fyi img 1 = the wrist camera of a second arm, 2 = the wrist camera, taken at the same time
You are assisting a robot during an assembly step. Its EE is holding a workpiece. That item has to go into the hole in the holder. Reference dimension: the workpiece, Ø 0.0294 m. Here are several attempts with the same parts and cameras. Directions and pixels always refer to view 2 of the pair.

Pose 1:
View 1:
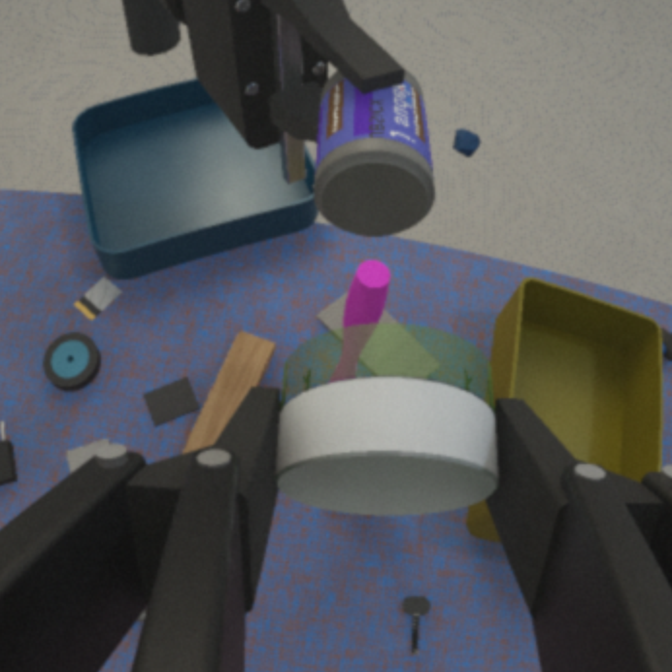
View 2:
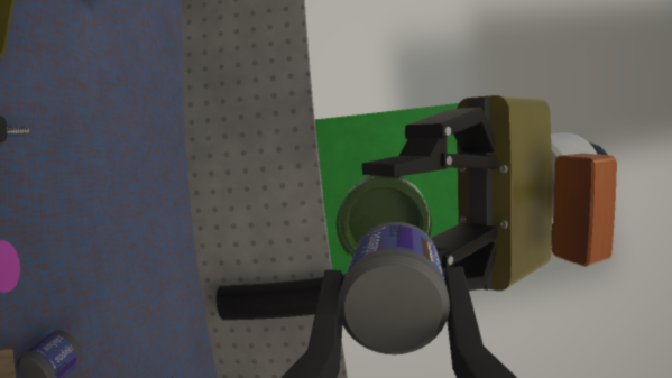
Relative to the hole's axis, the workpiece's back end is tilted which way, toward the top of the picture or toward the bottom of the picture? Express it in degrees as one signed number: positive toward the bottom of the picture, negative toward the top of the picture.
+1
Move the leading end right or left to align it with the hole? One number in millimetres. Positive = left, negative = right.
+5
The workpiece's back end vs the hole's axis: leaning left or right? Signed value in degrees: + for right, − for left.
-2
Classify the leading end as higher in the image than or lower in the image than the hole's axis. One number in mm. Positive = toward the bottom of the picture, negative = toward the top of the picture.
+3
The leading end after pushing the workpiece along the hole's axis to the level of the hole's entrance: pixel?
(394, 232)

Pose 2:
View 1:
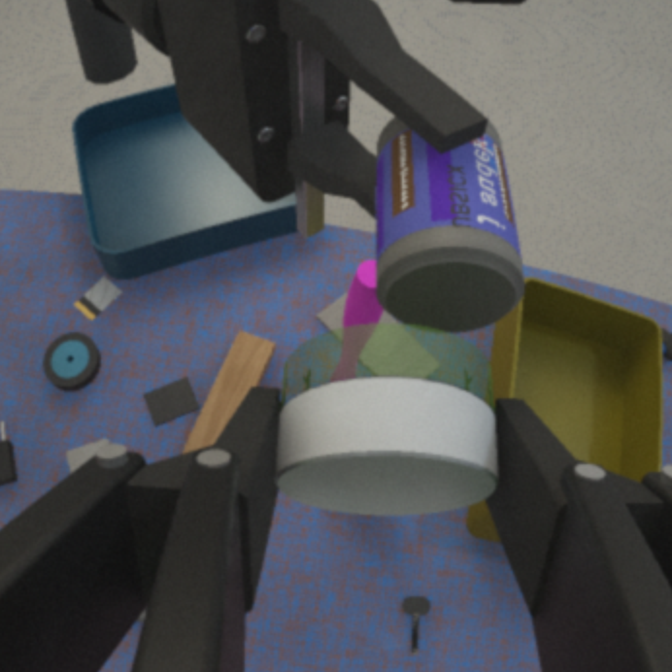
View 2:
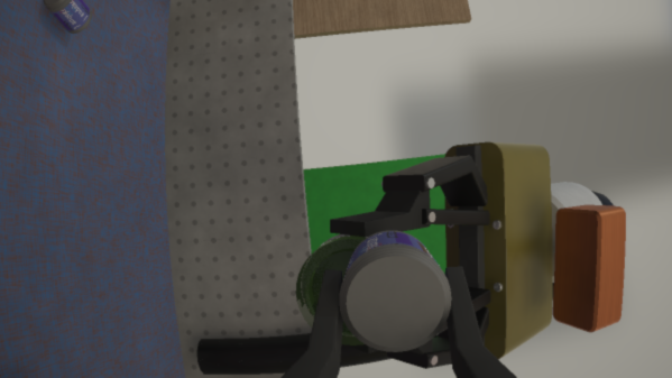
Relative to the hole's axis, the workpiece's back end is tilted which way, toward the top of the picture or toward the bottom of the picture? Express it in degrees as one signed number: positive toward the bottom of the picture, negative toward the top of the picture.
0
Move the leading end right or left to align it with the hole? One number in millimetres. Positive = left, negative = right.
+15
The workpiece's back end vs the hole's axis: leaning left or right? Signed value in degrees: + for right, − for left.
+1
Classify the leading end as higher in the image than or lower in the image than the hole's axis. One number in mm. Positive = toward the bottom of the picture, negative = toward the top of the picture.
-11
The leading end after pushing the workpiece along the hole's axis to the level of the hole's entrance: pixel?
(390, 265)
